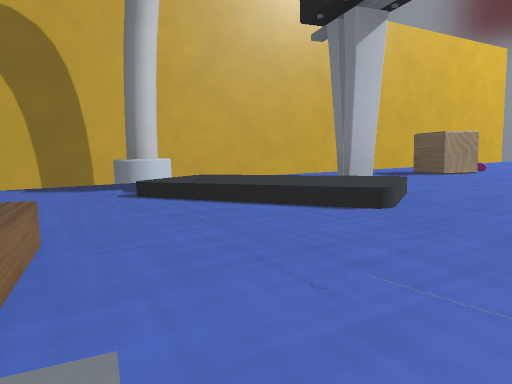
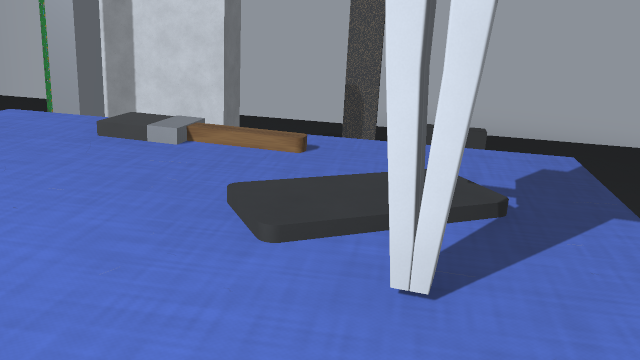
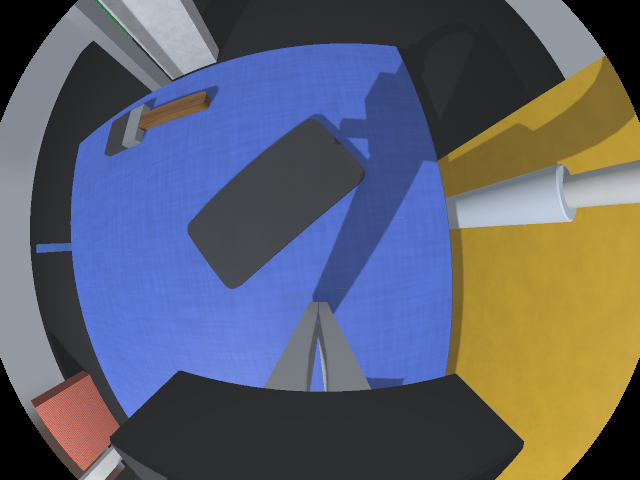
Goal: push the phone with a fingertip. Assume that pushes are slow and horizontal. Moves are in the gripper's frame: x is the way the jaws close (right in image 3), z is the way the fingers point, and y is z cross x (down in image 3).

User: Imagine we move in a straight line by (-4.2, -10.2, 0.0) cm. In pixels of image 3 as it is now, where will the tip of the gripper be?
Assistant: (268, 189)

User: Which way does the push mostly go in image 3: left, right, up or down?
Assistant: up

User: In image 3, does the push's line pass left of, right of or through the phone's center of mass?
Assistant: Through it

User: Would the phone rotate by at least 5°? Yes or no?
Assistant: No

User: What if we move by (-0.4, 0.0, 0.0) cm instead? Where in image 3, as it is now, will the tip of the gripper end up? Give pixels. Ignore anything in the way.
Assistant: (313, 314)

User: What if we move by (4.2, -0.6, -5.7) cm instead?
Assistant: (389, 337)

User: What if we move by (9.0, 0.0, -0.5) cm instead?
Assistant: (421, 312)
